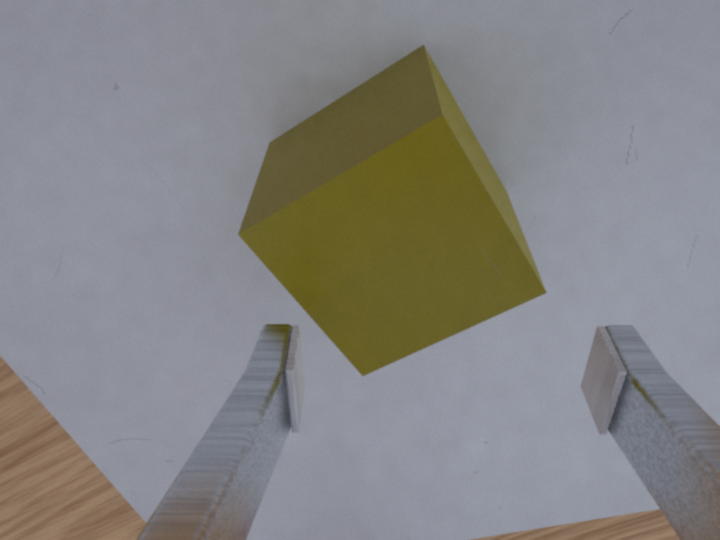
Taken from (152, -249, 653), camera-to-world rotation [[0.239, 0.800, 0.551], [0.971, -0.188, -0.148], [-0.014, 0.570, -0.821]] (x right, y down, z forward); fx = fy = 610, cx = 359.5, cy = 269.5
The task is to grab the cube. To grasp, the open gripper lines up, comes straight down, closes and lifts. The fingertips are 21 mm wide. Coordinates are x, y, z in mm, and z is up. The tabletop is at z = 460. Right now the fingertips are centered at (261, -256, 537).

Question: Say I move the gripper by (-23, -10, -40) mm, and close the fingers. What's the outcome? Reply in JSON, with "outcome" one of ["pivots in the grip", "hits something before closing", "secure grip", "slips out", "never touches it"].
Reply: {"outcome": "hits something before closing"}

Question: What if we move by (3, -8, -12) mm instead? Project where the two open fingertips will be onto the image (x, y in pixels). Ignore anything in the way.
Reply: (281, 339) and (544, 340)

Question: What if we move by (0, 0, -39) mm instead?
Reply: (314, 269) and (550, 269)
